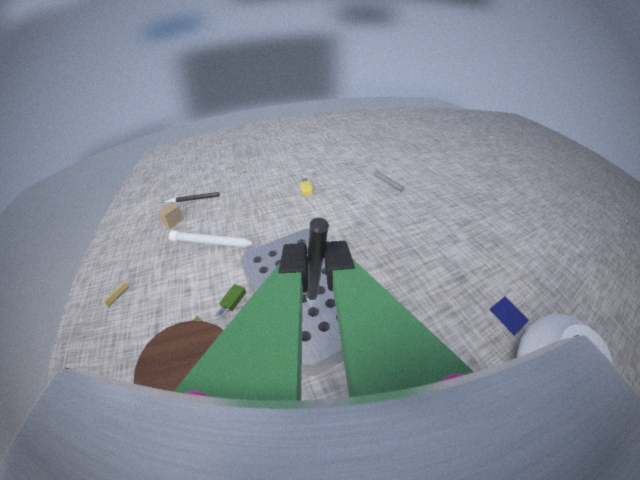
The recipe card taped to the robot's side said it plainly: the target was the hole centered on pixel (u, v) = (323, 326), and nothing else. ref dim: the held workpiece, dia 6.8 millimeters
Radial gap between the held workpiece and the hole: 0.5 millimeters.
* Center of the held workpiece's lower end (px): (310, 305)
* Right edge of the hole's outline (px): (330, 326)
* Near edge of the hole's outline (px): (324, 331)
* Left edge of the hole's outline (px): (317, 327)
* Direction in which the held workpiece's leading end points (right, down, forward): [-0.07, 0.57, 0.82]
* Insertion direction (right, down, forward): [0.03, 0.78, 0.62]
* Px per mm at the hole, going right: 1.6
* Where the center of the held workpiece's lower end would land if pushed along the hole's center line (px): (311, 313)
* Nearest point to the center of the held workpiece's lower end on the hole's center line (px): (323, 319)
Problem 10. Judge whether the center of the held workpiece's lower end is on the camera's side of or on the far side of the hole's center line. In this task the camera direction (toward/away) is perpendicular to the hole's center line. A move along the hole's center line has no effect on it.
Far side
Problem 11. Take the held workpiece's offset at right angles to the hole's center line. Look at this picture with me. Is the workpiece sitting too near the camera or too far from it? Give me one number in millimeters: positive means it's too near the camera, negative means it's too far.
-11 mm
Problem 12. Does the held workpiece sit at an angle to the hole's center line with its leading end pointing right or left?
Left
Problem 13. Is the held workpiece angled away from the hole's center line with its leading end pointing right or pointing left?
Left
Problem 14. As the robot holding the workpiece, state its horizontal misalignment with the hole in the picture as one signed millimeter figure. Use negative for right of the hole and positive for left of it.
+7 mm
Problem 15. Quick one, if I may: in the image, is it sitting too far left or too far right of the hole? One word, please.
left
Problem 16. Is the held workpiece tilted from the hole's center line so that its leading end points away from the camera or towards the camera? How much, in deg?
Away, 17°
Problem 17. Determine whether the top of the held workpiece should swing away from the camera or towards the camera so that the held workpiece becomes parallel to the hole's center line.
Away
